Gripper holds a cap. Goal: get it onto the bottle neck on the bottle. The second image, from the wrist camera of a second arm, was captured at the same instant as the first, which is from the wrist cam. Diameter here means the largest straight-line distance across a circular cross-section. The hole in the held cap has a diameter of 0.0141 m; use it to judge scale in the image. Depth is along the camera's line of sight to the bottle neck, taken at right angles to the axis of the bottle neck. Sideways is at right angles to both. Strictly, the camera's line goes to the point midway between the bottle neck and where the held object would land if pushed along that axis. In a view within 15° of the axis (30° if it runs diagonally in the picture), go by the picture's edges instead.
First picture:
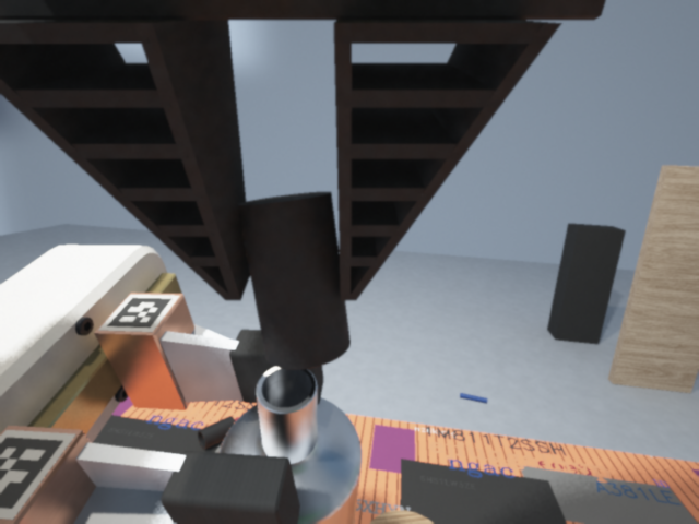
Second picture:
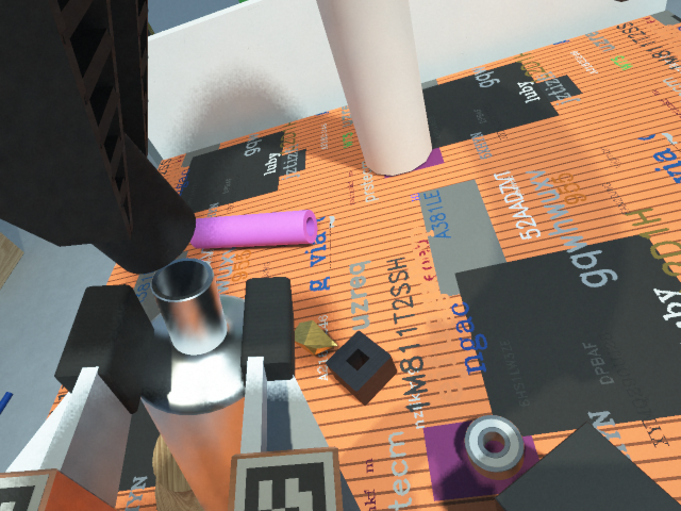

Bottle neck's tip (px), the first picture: [286, 386]
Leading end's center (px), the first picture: [308, 348]
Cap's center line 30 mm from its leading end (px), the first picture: [286, 206]
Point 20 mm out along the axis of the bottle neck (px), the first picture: [282, 316]
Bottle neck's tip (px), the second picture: [182, 278]
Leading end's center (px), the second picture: [157, 237]
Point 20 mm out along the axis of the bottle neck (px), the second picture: [157, 202]
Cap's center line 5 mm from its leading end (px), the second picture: [142, 222]
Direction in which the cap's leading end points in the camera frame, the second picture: [0.27, 0.53, 0.80]
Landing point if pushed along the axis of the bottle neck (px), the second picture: [167, 265]
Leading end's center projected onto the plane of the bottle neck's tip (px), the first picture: [309, 374]

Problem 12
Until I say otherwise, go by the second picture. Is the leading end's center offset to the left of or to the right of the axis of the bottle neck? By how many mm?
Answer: Left, 2.1 mm

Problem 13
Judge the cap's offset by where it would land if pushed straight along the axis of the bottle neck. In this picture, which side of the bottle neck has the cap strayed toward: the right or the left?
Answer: It has strayed toward the left.

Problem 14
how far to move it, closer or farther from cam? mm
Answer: closer, 5.3 mm

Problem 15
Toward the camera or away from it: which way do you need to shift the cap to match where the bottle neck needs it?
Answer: Toward

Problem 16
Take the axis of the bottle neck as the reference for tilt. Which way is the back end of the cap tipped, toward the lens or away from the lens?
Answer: Toward the lens

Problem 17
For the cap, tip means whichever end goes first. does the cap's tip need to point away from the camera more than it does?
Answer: no

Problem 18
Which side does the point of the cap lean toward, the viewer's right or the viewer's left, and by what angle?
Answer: The viewer's right, 21°

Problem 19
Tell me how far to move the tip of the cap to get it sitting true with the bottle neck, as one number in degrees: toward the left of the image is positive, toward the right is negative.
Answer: 21°

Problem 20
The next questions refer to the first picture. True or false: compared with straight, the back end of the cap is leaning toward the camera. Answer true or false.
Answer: false

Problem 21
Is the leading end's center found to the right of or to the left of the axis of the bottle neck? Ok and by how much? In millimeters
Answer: Right, 4.9 mm

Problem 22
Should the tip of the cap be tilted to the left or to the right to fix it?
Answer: The tip should be tilted to the left.

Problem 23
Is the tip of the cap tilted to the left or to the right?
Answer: The tip is tilted to the right.
